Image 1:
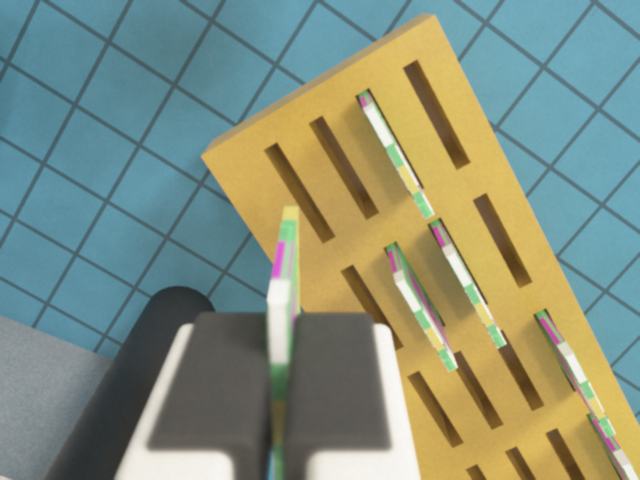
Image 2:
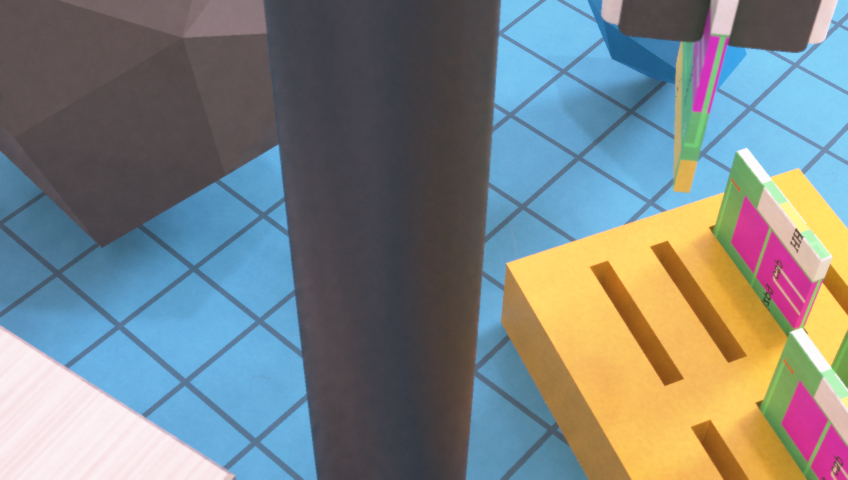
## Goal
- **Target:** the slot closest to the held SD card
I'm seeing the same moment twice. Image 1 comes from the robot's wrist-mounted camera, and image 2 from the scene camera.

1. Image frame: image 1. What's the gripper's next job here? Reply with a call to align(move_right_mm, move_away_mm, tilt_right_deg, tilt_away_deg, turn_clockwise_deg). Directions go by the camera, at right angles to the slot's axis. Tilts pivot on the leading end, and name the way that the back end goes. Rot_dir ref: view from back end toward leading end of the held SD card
align(-0.2, -0.3, 0, 0, -31)
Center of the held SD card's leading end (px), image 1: (292, 278)
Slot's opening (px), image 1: (300, 194)
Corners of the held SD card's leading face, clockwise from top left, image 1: (284, 206), (298, 206), (300, 345), (287, 345)
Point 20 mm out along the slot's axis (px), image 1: (297, 224)
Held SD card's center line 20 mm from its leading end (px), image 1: (285, 343)
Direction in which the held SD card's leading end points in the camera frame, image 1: [0.00, -0.36, 0.93]
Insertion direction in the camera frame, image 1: [0.00, -0.36, 0.93]
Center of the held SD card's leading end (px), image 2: (682, 126)
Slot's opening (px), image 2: (635, 320)
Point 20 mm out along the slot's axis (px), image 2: (653, 242)
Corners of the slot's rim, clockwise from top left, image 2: (589, 266), (608, 260), (684, 379), (664, 386)
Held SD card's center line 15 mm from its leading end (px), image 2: (701, 42)
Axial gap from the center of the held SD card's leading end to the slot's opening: 44.7 mm
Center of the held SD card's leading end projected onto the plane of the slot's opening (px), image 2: (636, 322)
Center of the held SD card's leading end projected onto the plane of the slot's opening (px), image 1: (301, 195)
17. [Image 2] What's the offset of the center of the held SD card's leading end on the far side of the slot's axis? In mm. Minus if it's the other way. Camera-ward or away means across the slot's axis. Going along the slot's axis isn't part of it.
-0.3
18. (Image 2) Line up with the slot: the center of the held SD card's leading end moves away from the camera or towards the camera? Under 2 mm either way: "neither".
neither
